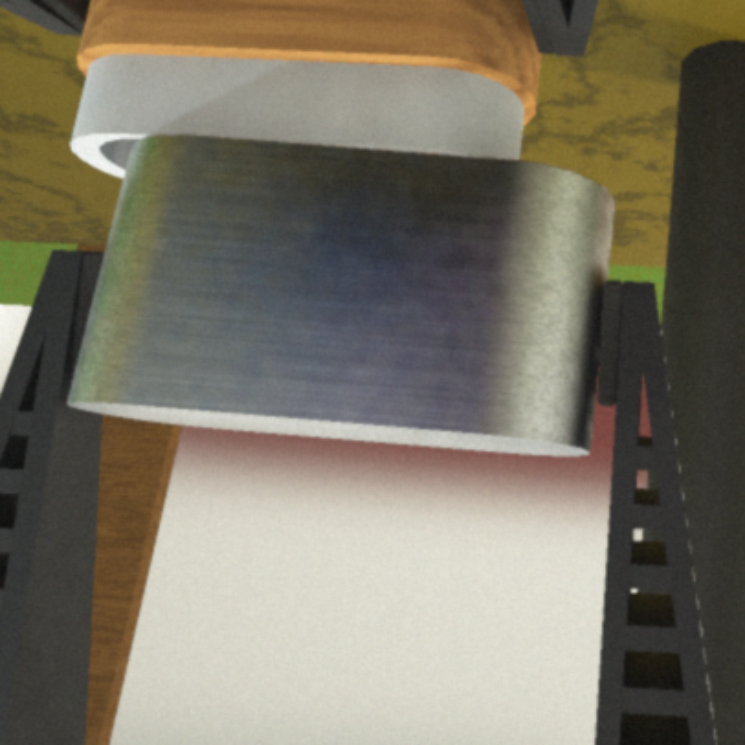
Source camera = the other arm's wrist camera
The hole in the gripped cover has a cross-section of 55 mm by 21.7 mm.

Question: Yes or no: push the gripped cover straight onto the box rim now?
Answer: No. Move the gripped cover 0.010 m to the left and 0.004 m away from the viewer. Then push it straight on.

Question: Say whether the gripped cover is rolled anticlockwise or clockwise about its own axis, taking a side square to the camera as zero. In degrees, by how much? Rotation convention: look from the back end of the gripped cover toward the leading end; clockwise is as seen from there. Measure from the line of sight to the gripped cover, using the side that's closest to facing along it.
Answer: 17° anticlockwise
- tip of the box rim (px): (299, 171)
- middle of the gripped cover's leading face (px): (379, 181)
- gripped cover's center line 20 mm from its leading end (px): (351, 341)
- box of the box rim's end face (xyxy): [71, 134, 516, 203]

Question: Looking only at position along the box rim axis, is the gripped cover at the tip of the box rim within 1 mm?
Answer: yes
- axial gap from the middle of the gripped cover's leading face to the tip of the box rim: 0.001 m
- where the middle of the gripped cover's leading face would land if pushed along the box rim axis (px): (380, 174)
